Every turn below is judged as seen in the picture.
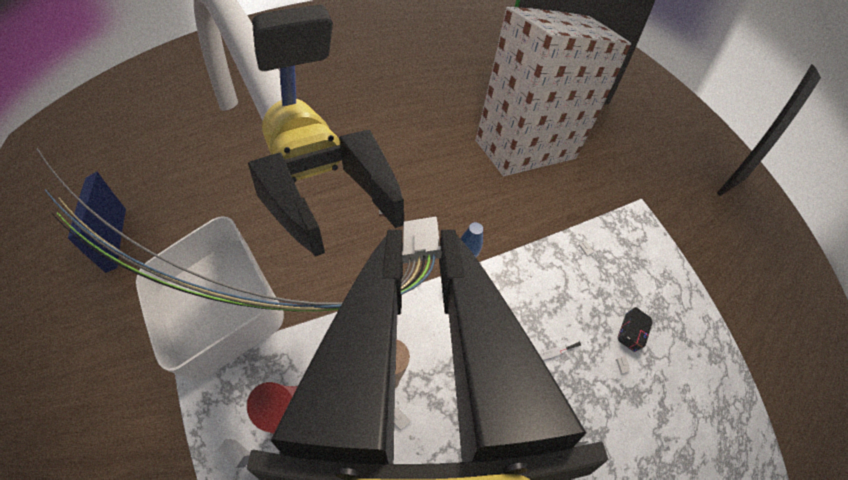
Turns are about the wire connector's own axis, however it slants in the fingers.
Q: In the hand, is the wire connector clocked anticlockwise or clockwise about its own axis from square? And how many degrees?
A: 11.7° anticlockwise

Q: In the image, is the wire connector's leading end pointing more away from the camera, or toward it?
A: away

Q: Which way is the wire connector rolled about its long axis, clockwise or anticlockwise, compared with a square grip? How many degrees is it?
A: 11.7° anticlockwise
